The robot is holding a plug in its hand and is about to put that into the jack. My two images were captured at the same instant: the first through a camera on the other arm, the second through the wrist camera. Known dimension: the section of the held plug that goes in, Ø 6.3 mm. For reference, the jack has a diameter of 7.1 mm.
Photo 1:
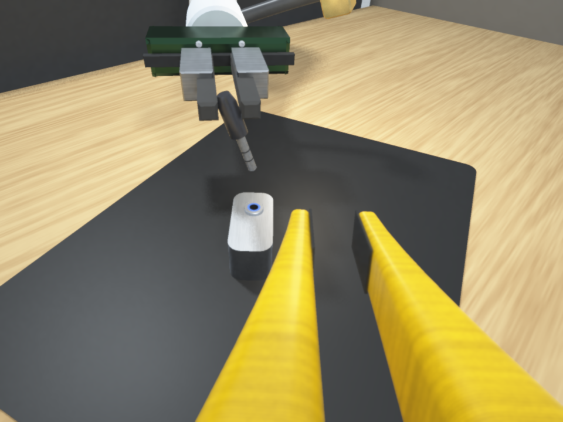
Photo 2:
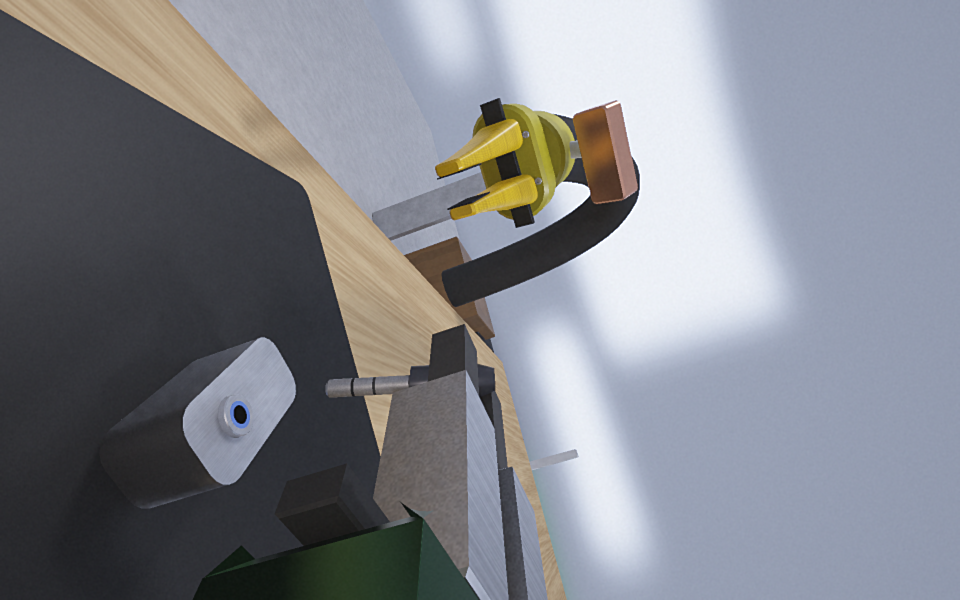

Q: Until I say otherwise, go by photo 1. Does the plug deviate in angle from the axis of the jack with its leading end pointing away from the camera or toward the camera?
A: Away
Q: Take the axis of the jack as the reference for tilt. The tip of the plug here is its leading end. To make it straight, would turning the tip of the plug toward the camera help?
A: Yes
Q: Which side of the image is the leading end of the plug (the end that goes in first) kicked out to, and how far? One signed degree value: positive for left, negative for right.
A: -17.6°
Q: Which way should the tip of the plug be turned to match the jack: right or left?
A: Left
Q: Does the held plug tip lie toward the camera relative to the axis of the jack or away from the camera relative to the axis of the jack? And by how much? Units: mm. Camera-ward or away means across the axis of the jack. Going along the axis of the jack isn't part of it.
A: Away, 0.3 mm
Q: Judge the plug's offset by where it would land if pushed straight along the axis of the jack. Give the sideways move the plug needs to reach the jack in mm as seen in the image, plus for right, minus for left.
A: +0.7 mm
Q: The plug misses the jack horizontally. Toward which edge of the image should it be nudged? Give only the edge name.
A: right
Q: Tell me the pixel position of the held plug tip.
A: (252, 169)
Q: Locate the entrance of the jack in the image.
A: (253, 207)
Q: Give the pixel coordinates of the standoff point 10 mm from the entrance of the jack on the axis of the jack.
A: (253, 197)
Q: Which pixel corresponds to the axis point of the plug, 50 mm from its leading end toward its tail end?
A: (228, 107)
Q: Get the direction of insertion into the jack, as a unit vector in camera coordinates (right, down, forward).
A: [-0.04, 0.76, 0.65]
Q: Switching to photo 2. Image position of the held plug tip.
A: (327, 388)
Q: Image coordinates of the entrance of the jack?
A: (240, 414)
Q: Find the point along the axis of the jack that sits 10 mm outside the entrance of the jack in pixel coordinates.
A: (264, 406)
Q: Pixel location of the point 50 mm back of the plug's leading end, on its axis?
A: (468, 380)
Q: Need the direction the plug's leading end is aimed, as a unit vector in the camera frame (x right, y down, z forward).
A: [-1.00, 0.05, -0.01]
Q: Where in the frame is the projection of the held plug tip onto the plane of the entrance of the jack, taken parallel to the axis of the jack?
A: (240, 416)
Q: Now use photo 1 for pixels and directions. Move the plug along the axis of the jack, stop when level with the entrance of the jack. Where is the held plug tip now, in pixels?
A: (253, 206)
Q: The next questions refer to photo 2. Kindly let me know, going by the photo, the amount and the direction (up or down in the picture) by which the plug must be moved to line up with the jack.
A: Up, 0.8 mm
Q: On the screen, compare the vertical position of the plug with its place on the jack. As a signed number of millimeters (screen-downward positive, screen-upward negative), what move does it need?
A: -0.8 mm
